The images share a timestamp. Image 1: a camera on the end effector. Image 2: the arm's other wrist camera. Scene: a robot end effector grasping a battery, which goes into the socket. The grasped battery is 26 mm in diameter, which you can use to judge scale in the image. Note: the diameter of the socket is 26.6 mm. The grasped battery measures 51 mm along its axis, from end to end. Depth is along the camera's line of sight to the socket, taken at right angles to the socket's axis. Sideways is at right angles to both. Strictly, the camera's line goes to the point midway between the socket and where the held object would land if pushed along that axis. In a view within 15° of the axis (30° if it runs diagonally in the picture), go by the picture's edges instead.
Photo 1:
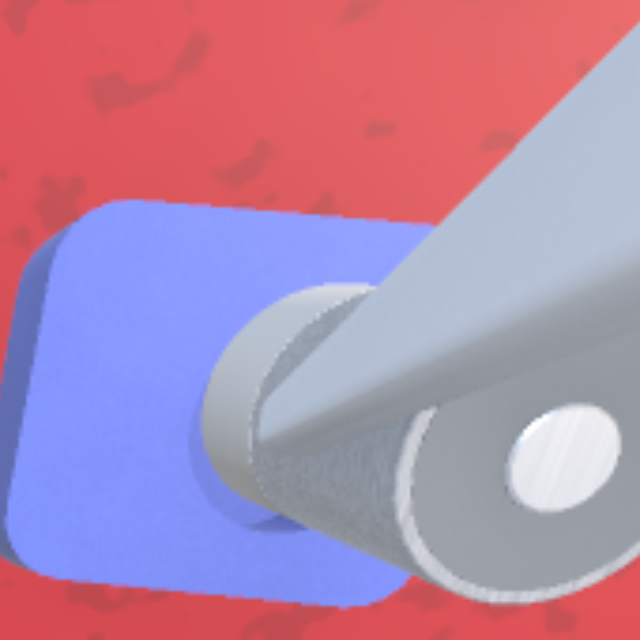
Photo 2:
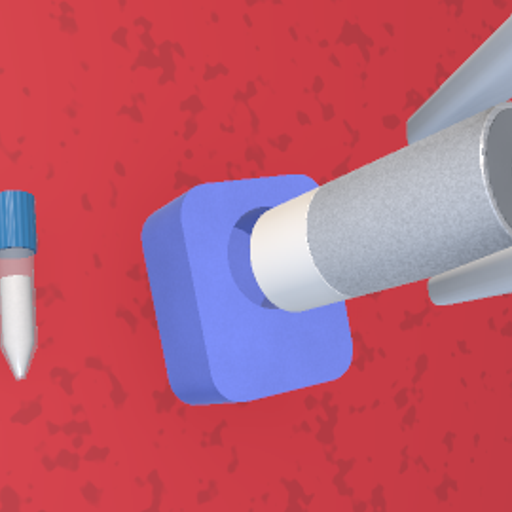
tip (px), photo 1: (310, 400)
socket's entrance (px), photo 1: (294, 428)
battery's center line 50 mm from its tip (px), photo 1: (556, 458)
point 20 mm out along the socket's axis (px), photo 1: (370, 425)
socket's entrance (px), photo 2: (270, 257)
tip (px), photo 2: (287, 260)
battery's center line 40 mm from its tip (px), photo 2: (463, 196)
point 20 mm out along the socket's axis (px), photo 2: (332, 234)
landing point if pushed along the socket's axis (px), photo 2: (263, 268)
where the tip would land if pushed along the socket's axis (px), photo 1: (281, 403)
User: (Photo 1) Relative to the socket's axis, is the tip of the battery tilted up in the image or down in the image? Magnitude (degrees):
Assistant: up, 7.6°
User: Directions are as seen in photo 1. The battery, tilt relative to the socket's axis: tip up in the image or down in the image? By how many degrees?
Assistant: up, 7.6°
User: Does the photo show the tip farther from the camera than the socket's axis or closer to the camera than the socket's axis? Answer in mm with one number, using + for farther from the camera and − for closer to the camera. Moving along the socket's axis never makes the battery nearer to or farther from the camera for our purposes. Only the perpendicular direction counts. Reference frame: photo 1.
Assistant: -2.0
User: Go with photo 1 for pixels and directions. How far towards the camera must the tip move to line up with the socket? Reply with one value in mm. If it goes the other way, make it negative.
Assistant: -2.0
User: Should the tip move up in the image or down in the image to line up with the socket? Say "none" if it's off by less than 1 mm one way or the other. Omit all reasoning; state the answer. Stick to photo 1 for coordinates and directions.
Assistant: down
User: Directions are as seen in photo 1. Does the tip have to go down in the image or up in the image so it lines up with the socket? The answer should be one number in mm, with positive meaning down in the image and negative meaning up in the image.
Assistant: +3.2
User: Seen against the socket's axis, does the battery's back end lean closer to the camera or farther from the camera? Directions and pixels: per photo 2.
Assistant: farther
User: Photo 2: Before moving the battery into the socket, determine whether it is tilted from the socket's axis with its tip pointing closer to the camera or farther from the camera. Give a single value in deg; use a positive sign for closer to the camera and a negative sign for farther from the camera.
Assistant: +7.6
